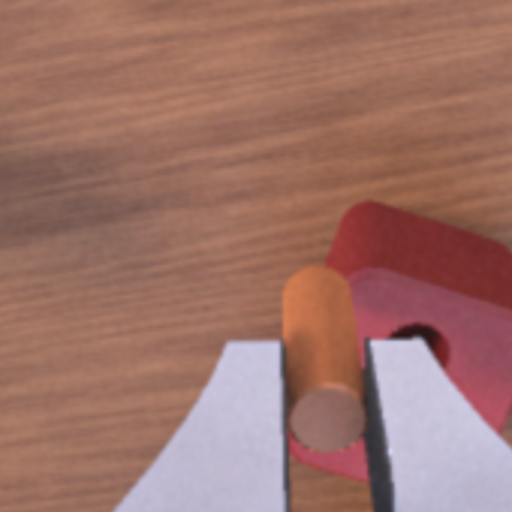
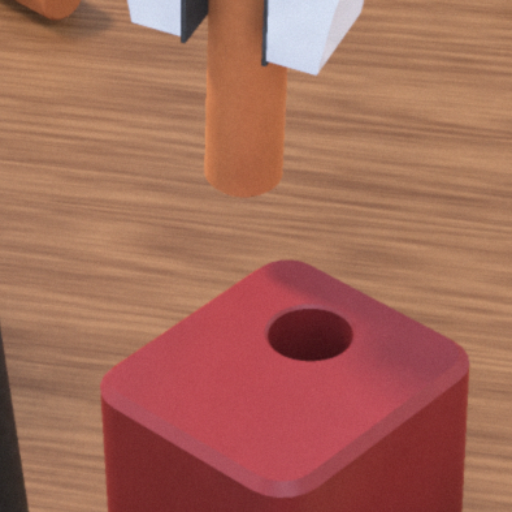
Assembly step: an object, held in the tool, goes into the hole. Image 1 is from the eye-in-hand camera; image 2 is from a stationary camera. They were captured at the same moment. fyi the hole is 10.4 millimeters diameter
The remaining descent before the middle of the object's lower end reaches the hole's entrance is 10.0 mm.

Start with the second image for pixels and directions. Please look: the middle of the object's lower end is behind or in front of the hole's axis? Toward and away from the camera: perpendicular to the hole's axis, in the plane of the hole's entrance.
Behind
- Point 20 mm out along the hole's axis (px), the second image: (310, 196)
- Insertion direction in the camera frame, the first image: [0.06, -0.31, 0.95]
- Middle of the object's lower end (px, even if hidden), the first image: (316, 296)
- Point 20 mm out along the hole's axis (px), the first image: (422, 419)
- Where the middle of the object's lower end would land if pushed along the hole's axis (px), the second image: (244, 239)
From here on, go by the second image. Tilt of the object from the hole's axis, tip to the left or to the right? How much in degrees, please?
Left, 2°
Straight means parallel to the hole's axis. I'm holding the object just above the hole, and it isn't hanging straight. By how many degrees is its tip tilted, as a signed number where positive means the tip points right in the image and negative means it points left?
-2°
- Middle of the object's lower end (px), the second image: (243, 174)
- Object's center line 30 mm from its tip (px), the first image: (326, 407)
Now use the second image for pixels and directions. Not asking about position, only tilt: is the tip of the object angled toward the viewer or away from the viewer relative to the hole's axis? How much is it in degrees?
Away, 4°
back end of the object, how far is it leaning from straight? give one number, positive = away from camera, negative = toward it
-4°
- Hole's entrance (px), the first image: (415, 355)
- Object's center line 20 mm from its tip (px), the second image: (248, 42)
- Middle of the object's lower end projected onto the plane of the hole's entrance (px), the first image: (318, 269)
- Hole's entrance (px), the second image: (310, 332)
